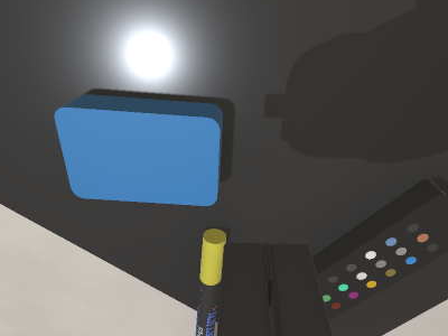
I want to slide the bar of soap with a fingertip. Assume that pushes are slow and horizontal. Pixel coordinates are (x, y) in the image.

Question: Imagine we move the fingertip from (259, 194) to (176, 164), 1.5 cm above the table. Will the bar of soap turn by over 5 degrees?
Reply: No

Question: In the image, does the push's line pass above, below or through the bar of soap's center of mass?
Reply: Through it

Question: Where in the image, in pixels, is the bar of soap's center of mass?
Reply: (147, 151)
